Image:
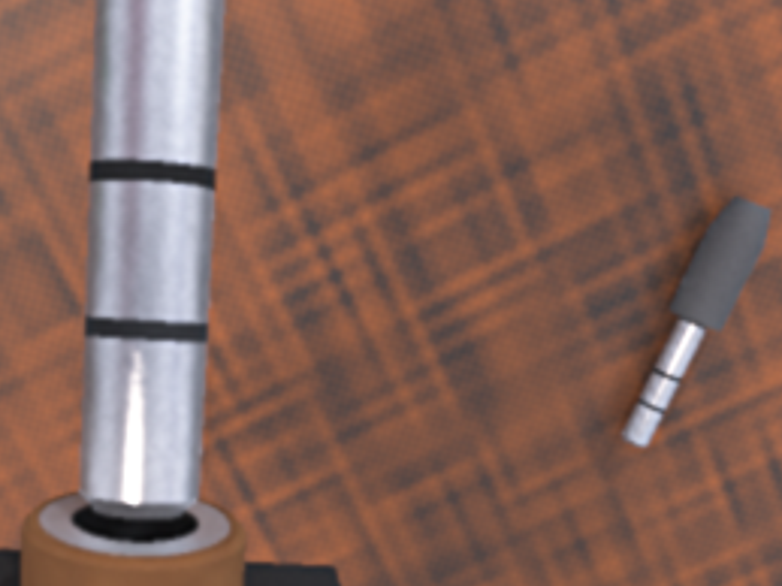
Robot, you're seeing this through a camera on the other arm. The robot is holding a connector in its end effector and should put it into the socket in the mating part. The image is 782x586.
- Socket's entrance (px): (135,521)

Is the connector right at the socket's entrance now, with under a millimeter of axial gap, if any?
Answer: Yes
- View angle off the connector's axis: 82°
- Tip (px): (138,512)
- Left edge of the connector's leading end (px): (96,510)
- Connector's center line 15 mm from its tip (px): (150,218)

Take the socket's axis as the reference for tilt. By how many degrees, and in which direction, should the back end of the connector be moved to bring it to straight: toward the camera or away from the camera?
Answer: 11°, toward the camera

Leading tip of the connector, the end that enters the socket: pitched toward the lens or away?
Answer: Toward the lens
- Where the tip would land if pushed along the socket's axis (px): (138,521)
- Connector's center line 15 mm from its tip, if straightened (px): (151,220)
